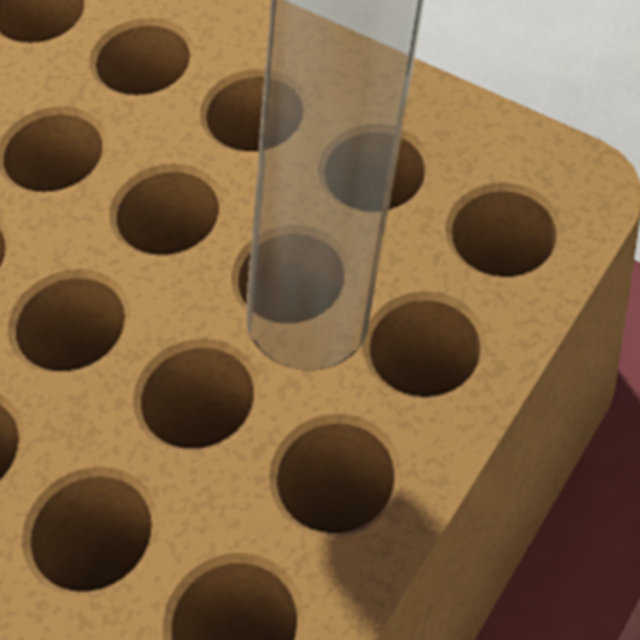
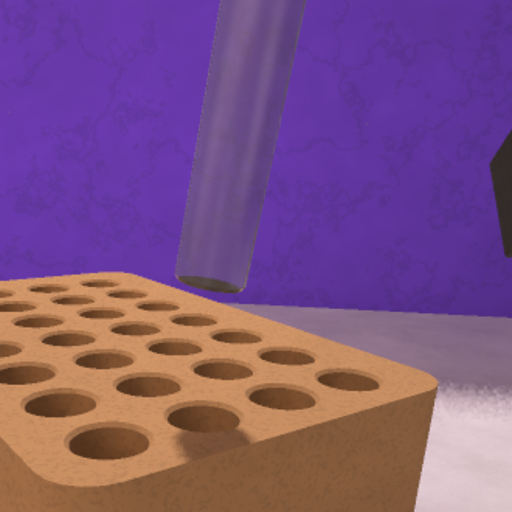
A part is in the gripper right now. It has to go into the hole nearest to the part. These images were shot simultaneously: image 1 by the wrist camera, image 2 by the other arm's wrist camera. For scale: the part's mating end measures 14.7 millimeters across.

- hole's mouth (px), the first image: [335, 473]
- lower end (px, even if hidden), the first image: [306, 322]
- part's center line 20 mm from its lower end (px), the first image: [320, 216]
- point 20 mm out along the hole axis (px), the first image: [326, 394]
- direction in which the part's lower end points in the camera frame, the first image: [-0.11, 0.72, 0.68]
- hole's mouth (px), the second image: [203, 415]
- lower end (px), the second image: [209, 284]
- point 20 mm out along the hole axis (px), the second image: [207, 323]
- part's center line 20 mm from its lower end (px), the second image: [228, 182]
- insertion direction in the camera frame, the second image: [-0.03, 0.92, 0.38]
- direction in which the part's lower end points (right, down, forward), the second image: [-0.18, 0.91, 0.38]
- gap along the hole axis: 26.7 mm
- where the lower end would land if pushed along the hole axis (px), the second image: [204, 404]
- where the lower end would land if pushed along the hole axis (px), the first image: [320, 433]
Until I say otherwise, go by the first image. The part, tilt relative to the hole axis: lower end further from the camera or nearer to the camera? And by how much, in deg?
2° nearer
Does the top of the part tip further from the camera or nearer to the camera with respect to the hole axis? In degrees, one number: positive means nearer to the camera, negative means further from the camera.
-2
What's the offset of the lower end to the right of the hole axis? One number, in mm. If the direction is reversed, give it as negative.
-1.3
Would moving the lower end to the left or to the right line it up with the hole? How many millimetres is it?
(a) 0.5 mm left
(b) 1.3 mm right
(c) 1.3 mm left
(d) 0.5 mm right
b
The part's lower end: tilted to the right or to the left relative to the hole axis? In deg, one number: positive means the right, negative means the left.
-8
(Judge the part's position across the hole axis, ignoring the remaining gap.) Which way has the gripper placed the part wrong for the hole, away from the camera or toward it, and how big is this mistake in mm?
Away from the camera, 6.0 mm.
